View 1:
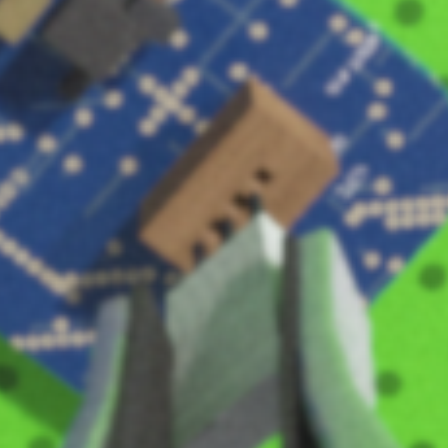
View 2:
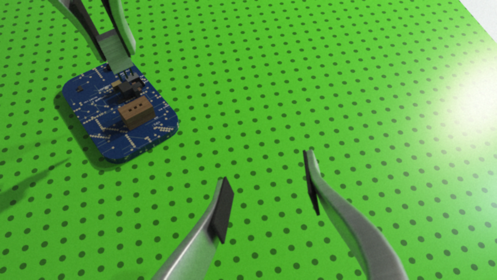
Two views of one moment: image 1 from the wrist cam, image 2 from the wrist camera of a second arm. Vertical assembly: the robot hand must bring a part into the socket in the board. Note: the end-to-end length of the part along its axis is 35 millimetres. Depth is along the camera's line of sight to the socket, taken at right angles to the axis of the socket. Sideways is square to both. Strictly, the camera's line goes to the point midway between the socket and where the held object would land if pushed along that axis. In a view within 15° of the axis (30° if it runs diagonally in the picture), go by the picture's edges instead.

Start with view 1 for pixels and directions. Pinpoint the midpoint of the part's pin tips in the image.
(226, 221)

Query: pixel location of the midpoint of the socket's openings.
(239, 203)

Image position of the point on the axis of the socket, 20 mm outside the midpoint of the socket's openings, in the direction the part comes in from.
(249, 277)

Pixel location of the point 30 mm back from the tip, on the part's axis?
(244, 395)

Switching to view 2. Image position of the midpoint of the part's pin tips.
(127, 78)

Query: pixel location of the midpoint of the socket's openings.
(135, 107)

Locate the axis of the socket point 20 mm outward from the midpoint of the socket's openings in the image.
(126, 84)

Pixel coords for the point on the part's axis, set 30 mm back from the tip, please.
(110, 41)

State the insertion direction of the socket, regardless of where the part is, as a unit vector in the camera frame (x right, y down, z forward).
[0.01, 0.59, 0.81]

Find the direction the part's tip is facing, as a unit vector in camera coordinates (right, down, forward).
[0.03, 0.49, 0.87]

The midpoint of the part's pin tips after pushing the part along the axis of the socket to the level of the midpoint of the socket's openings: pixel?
(135, 100)

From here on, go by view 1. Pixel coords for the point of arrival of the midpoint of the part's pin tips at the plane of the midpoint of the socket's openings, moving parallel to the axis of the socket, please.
(218, 155)

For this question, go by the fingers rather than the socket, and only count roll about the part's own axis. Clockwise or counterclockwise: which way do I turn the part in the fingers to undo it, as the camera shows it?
clockwise

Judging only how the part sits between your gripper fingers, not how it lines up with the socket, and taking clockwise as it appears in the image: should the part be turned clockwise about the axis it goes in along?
Yes

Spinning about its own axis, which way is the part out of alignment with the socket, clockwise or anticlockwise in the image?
It's out clockwise.

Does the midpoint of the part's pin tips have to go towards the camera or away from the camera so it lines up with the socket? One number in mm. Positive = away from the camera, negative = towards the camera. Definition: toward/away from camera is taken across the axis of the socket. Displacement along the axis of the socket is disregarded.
5.4

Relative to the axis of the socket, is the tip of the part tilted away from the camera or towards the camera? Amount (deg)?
towards, 7°

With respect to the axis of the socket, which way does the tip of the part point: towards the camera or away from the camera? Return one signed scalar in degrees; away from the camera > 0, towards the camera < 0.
-7

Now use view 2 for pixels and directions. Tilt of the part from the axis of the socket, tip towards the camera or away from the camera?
away
